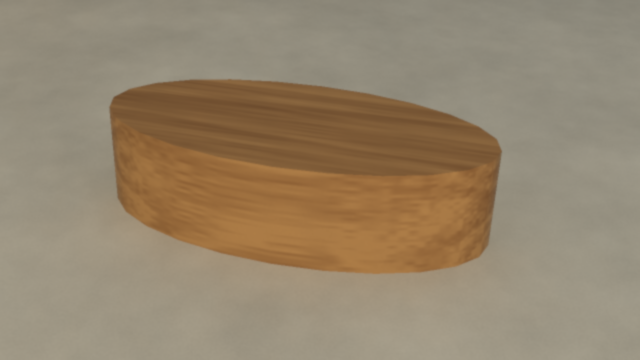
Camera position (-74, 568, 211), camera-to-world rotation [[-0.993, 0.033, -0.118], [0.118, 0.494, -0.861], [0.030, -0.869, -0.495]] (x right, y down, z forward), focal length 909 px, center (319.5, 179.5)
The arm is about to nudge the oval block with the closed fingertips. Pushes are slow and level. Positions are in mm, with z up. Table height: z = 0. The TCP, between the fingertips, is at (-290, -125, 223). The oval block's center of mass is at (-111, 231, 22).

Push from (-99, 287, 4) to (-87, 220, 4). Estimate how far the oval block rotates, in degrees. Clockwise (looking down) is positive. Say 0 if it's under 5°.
22
